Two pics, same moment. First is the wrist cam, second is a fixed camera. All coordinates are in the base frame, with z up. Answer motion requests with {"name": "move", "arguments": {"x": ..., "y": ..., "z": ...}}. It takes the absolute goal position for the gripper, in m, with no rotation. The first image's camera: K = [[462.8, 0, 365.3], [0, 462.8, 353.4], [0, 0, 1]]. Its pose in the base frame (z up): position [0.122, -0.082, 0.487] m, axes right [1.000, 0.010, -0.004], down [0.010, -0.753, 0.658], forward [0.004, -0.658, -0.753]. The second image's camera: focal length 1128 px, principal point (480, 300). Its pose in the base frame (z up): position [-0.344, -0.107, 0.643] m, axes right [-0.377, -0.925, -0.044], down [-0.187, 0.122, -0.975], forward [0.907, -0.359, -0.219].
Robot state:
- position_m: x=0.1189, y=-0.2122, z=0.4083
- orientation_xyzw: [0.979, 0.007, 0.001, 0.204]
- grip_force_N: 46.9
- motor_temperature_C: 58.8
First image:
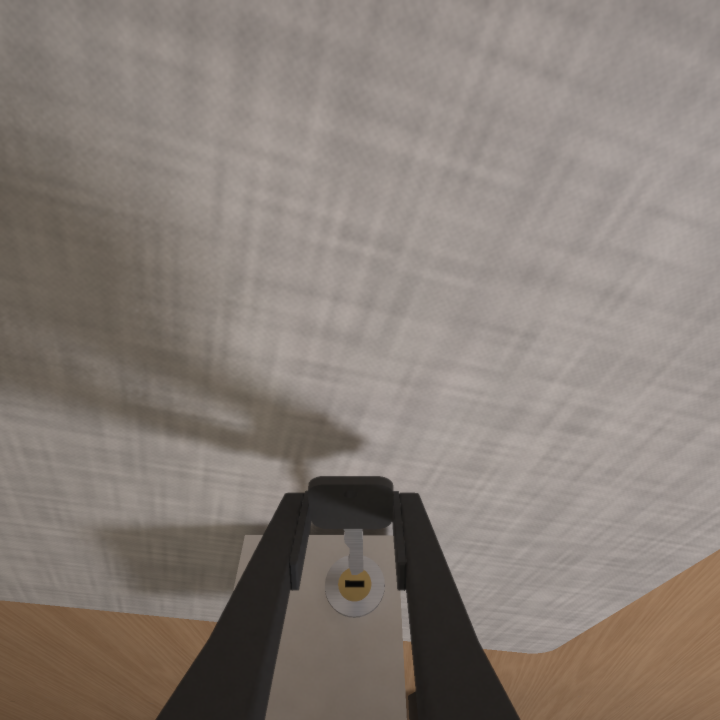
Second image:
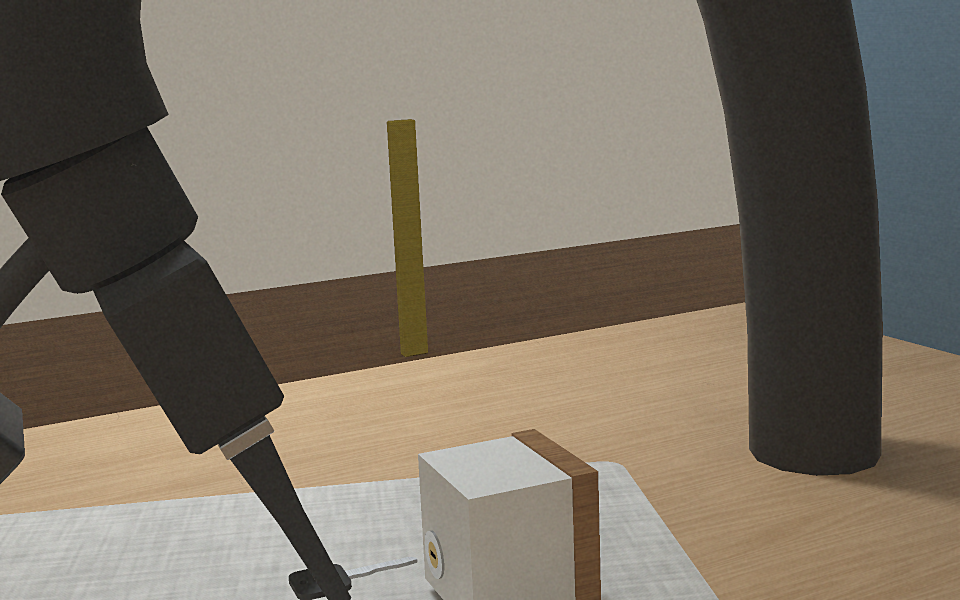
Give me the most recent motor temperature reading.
58.8 C
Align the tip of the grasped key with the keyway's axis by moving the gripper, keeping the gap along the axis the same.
{"name": "move", "arguments": {"x": 0.1189, "y": -0.2122, "z": 0.4090}}
